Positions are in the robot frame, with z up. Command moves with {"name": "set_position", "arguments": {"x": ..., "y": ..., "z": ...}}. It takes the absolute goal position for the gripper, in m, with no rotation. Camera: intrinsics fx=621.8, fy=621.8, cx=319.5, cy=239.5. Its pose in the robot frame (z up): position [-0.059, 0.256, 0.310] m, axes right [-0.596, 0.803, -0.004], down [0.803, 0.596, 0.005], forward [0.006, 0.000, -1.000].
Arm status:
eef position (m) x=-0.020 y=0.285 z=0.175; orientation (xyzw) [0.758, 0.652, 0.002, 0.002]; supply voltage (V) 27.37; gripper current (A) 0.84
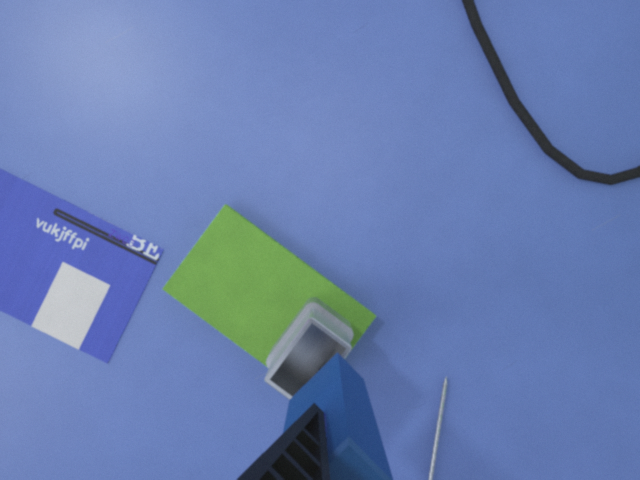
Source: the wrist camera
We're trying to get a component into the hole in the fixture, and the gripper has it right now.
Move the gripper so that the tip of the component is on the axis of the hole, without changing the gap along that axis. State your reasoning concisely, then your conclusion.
Now at x=-0.020 y=0.285 z=0.175
Move by x=0.000 y=-0.007 z=0.000
x: -0.020 + 0.000 = -0.020
y: 0.285 - 0.007 = 0.278
z: 0.175 + 0.000 = 0.175
So: {"name": "set_position", "arguments": {"x": -0.020, "y": 0.278, "z": 0.175}}

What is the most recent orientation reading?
[0.758, 0.652, 0.002, 0.002]
